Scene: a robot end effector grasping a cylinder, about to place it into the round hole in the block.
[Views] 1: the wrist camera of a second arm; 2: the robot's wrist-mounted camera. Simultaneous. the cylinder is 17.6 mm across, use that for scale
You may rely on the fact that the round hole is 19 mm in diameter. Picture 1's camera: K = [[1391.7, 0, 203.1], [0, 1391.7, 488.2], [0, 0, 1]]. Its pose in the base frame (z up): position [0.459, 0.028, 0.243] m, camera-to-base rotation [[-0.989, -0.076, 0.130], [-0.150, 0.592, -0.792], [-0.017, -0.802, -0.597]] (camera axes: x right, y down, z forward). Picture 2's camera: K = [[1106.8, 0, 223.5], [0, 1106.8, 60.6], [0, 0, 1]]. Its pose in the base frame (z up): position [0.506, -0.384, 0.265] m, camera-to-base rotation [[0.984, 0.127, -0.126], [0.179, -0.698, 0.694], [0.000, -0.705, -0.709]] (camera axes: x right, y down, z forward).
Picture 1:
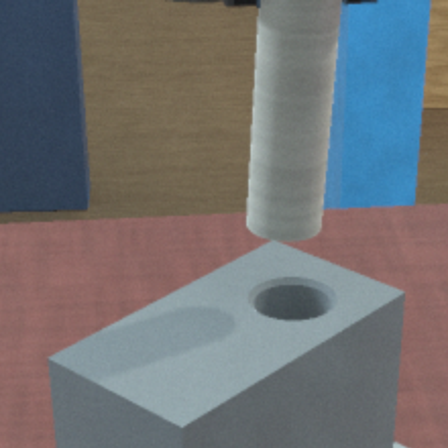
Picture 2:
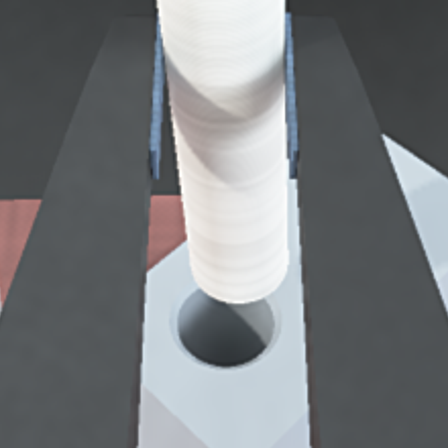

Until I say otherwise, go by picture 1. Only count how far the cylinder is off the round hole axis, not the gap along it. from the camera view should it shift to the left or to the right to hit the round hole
to the right

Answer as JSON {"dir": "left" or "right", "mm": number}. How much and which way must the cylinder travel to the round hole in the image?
{"dir": "right", "mm": 2.4}

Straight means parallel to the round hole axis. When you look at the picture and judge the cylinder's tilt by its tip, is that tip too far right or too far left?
The tip is too far left.

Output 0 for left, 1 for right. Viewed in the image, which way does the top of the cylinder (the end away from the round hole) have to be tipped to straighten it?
0

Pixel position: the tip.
[283, 225]

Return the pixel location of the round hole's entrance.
[292, 298]

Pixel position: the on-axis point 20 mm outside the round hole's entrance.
[294, 223]

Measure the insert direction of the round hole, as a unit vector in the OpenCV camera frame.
[0.02, 0.80, 0.60]

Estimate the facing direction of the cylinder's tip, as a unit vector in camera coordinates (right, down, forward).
[-0.03, 0.81, 0.59]

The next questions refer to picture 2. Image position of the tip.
[239, 261]

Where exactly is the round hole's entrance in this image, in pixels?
[225, 319]

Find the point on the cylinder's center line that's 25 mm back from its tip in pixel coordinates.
[233, 174]

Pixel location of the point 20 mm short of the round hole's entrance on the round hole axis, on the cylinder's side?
[225, 259]

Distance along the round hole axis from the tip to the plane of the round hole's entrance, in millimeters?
19.5 mm

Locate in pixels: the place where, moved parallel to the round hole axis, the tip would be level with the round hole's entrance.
[238, 319]

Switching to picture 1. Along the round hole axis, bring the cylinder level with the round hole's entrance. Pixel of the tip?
[282, 298]
